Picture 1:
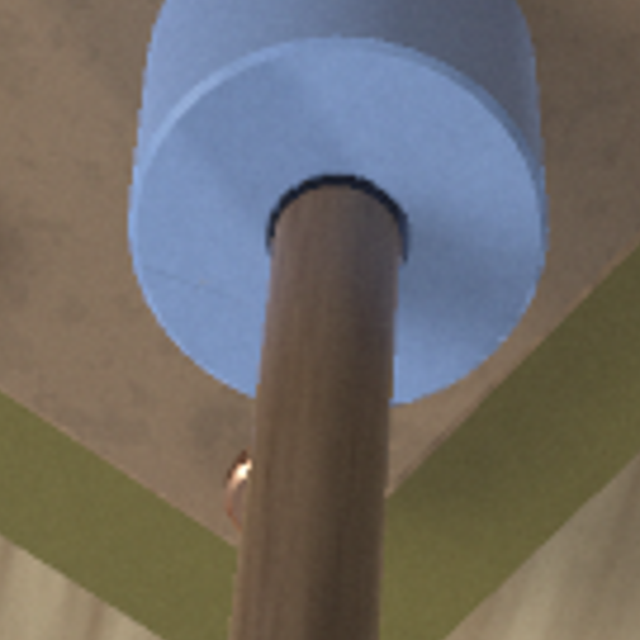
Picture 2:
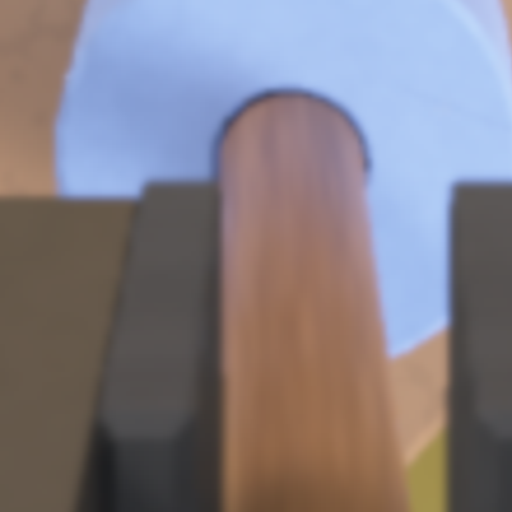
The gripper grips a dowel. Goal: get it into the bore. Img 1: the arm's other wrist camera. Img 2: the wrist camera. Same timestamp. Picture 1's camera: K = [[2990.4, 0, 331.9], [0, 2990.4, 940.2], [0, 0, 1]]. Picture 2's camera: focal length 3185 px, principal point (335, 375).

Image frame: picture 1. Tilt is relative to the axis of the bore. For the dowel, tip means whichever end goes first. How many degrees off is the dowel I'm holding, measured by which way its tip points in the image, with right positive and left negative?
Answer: 1.9°
